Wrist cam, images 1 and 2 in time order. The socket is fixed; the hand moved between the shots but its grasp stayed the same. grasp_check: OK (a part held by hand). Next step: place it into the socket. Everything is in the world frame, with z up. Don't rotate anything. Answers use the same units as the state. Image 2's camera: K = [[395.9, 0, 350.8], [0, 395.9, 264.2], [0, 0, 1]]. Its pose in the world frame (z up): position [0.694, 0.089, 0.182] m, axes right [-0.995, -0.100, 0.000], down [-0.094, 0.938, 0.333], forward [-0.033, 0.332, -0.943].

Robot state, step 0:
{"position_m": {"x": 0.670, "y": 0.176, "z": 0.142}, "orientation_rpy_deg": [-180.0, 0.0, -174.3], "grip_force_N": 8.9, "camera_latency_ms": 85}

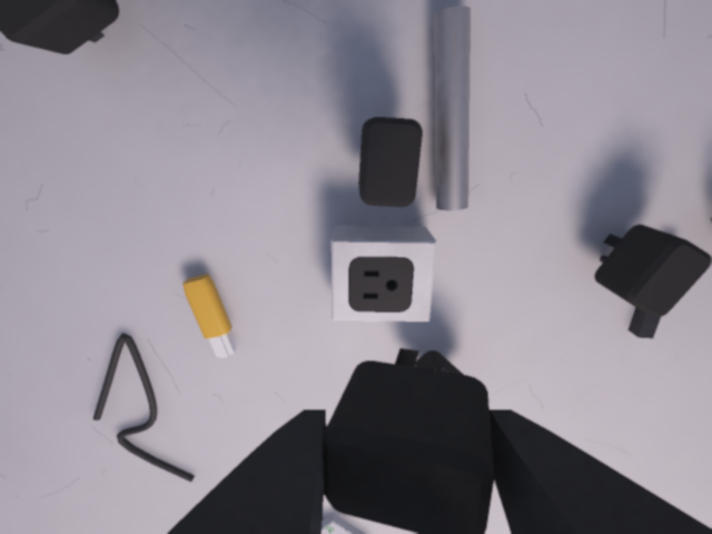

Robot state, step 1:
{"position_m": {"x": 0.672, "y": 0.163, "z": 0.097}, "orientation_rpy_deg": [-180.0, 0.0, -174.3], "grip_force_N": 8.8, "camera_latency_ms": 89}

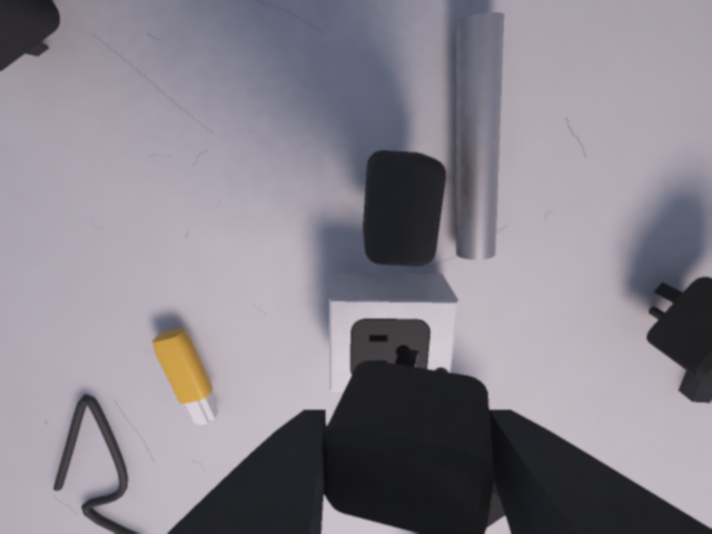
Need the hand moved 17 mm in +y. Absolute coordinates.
{"x": 0.672, "y": 0.180, "z": 0.097}
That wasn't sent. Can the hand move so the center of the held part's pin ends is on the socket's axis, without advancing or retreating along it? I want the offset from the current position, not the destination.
{"x": 0.006, "y": 0.017, "z": 0.000}
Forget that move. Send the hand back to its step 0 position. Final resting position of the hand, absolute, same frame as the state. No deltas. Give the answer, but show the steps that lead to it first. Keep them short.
Now at {"x": 0.672, "y": 0.163, "z": 0.097}
Move by {"x": -0.002, "y": 0.013, "z": 0.045}
x: 0.672 - 0.002 = 0.670
y: 0.163 + 0.013 = 0.176
z: 0.097 + 0.045 = 0.142
Final answer: {"x": 0.670, "y": 0.176, "z": 0.142}
